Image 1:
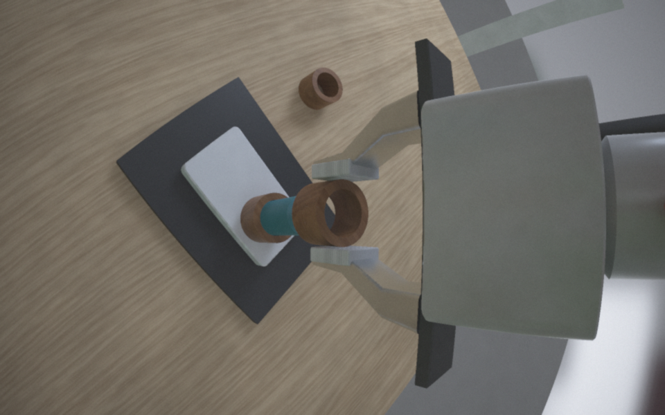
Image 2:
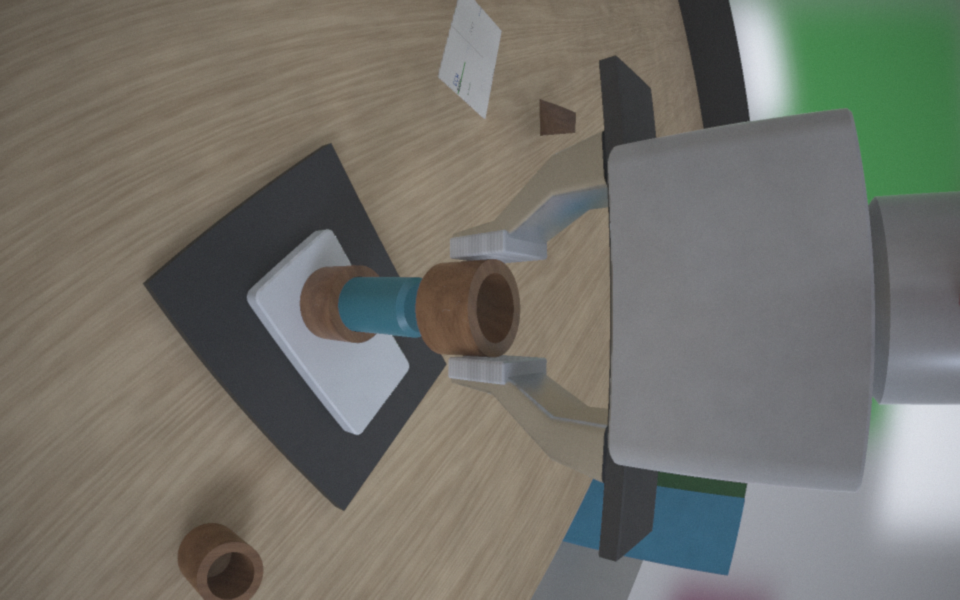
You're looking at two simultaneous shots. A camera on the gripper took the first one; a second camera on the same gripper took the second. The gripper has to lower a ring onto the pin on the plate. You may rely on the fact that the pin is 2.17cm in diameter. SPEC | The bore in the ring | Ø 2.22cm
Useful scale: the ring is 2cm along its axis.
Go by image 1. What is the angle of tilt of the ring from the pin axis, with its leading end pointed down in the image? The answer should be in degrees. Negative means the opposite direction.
-2
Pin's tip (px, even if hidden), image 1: x=306, y=214
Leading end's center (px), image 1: x=317, y=213
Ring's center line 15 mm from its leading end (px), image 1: x=336, y=213
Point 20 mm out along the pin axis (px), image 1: x=329, y=212
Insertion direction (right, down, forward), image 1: [-0.62, 0.07, 0.78]
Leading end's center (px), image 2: x=445, y=308
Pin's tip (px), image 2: x=421, y=307
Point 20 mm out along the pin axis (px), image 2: x=466, y=309
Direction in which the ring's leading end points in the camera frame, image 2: [-0.83, 0.02, 0.56]
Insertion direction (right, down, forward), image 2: [-0.82, -0.03, 0.57]
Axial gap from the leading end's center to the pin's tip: 10.9 mm
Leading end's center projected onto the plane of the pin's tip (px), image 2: x=421, y=307
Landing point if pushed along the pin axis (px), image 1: x=305, y=214
